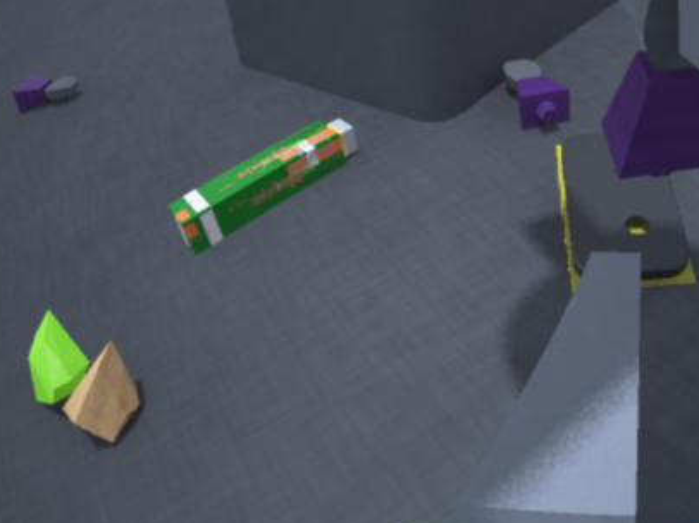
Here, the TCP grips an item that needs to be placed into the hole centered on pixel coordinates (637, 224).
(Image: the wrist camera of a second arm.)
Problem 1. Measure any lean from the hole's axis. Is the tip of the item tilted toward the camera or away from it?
away
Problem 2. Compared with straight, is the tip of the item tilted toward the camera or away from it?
The tip is tilted 6° away from the camera.
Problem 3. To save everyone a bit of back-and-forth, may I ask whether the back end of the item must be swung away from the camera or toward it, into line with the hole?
Away
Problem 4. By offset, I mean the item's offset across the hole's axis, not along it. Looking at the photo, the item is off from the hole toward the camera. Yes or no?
Yes
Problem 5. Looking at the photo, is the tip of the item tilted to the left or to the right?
To the left.
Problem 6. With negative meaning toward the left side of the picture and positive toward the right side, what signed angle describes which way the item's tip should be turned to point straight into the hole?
+2°
